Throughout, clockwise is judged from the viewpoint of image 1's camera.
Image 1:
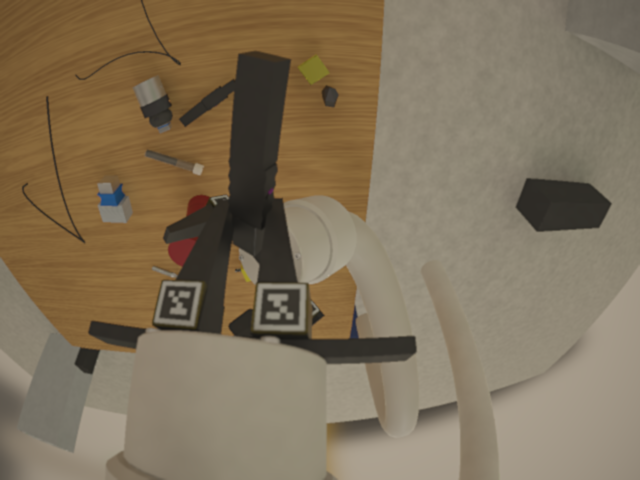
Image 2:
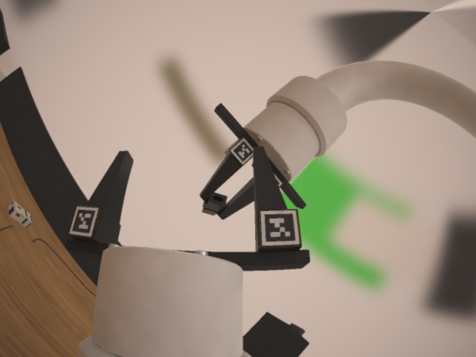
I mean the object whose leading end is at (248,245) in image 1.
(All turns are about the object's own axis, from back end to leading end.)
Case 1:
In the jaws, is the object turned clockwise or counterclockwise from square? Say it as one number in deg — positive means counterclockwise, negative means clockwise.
-28
